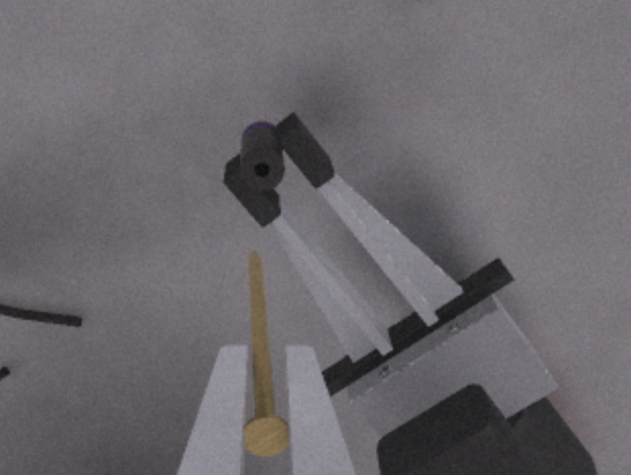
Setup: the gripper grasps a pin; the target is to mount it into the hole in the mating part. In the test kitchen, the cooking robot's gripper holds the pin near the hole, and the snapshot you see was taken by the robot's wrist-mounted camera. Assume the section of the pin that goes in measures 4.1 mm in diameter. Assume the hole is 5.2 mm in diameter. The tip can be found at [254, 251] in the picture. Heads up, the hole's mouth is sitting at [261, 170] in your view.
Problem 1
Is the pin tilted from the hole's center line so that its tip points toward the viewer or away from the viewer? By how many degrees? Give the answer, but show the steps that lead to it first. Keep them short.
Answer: If it were straight, the pin would be seen about 25° from end-on
It's seen about 27° from end-on
Its back end leans 27 - 25 = 2° away from the viewer, so its tip points toward the viewer
So: Toward, 2°
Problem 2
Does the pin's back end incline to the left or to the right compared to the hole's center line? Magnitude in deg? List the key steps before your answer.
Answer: Tip at [254, 251]
50 mm back along its center line: [261, 356]
If it were straight, that would be at [252, 352]
The difference has a component of 8.5 px to the right
At about 4.72 px/mm, that's 8.5 / 4.72 = 1.8 mm
Its back end leans asin(1.8 / 50) = 2° that way, so its tip points to the left
So: Right, 2°
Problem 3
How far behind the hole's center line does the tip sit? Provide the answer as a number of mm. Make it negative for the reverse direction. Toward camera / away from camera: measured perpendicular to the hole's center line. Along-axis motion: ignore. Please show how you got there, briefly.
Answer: Tip at [254, 251], hole at [261, 170]
Gap along the axis ≈ 63.8 mm
Pushed straight in, it lands at [255, 174]
Its miss has a component of 4.1 px away from the viewer
Scale that way ≈ 2.7 px/mm
Offset = 4.1 / 2.7 = 1.5 mm
So: 1.5
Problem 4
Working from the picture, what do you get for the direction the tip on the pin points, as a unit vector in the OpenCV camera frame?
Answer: [-0.05, -0.43, 0.90]
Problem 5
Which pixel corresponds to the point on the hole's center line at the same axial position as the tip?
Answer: [262, 246]
